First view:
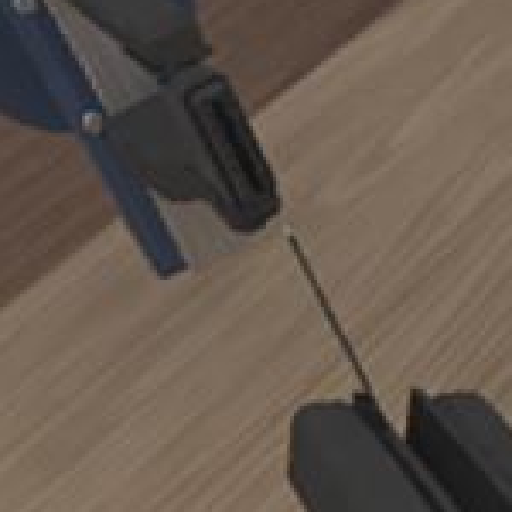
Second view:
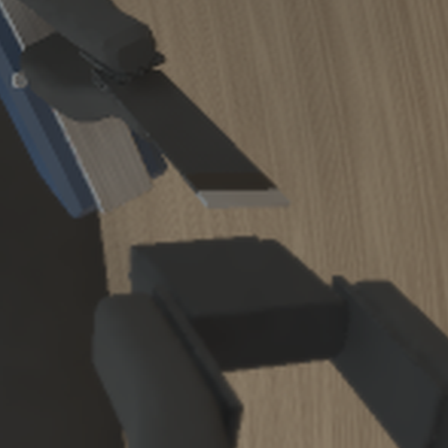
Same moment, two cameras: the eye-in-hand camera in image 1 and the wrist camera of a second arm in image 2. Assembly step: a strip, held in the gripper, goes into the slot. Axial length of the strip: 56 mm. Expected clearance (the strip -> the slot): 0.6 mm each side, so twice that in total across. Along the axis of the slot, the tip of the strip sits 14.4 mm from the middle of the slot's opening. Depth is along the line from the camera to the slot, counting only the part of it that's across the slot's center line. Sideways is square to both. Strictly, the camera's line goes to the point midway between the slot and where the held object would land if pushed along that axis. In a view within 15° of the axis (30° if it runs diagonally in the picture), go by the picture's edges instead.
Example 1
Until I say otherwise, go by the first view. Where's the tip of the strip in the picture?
[305, 268]
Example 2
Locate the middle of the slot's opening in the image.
[239, 148]
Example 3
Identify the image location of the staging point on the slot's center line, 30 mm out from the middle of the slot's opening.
[303, 196]
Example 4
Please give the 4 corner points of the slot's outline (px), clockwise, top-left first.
[211, 105], [222, 100], [266, 190], [255, 196]
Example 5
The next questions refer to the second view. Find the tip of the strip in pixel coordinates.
[249, 205]
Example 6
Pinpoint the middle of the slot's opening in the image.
[192, 256]
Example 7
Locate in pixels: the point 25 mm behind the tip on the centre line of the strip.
[187, 135]
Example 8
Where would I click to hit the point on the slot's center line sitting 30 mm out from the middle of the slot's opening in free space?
[120, 182]
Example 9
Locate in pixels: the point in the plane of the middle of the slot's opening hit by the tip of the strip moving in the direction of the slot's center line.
[293, 242]
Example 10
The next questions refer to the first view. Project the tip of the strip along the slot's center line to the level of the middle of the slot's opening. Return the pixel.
[276, 240]
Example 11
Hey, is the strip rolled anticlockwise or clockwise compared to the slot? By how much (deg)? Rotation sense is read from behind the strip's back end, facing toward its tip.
anticlockwise, 2°
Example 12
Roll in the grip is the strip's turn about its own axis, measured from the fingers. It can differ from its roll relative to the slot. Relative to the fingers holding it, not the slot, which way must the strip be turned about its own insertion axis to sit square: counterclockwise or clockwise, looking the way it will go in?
Clockwise
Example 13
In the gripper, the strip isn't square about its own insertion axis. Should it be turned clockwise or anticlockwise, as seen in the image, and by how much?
clockwise, 28°
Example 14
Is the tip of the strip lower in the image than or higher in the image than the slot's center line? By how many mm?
lower, 13.9 mm
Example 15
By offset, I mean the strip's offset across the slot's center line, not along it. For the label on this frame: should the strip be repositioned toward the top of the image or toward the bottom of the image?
Top
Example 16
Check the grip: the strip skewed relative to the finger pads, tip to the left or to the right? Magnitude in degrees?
right, 8°
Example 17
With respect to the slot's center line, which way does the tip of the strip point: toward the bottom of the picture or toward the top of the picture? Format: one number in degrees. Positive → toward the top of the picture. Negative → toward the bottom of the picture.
4
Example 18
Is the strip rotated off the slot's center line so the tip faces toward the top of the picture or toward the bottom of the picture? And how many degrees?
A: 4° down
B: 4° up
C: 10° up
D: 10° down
B
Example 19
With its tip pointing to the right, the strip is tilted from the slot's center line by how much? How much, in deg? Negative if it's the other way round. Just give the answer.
7
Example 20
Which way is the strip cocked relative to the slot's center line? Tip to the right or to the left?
right
